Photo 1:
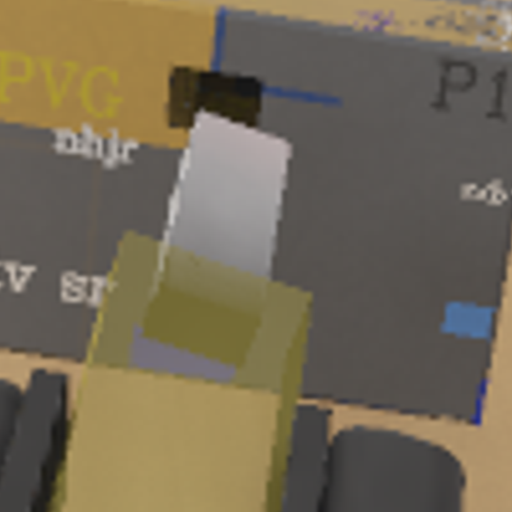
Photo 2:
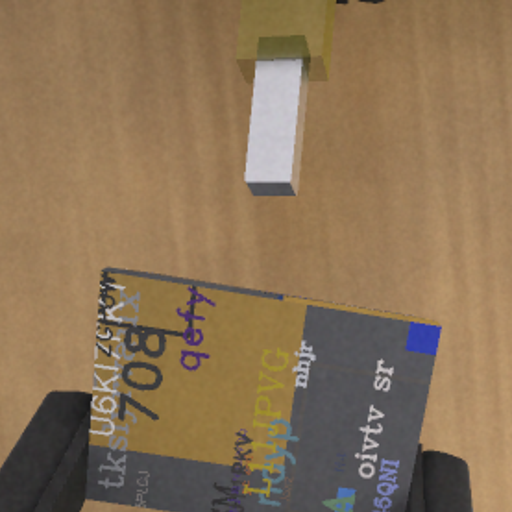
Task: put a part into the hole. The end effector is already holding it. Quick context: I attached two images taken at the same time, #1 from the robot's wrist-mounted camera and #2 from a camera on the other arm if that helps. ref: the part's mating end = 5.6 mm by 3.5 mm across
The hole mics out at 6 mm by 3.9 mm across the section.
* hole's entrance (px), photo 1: (214, 102)
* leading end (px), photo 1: (236, 150)
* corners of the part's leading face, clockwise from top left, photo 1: (199, 108), (290, 141), (271, 190), (182, 158)
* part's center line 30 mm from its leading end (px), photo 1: (171, 475)
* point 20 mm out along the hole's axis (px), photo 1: (164, 163)
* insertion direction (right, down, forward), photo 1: [0.07, -0.42, 0.90]
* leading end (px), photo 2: (271, 189)
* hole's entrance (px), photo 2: (282, 295)
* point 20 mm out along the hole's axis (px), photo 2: (306, 117)
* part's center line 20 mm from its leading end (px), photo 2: (286, 29)
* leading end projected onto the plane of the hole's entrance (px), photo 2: (258, 291)
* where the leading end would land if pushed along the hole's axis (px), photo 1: (259, 115)

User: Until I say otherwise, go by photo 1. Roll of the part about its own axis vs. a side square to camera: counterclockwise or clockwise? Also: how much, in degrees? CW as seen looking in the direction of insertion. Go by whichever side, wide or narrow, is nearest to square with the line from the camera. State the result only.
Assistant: clockwise, 8°

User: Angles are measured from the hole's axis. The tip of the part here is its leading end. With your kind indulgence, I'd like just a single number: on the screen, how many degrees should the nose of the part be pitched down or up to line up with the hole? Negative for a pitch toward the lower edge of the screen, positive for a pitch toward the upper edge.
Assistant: -20°

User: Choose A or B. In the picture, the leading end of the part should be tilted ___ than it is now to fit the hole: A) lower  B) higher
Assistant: A

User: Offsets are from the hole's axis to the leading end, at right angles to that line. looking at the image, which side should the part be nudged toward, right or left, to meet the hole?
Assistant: left

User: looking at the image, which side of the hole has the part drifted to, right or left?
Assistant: right

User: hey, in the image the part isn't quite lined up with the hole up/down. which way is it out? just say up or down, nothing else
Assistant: down

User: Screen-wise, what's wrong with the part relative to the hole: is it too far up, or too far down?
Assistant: It's too far down on the screen.

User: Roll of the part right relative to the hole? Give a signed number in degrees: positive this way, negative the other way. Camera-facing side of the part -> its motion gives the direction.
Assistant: 14

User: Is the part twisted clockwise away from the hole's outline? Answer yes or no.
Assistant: Yes
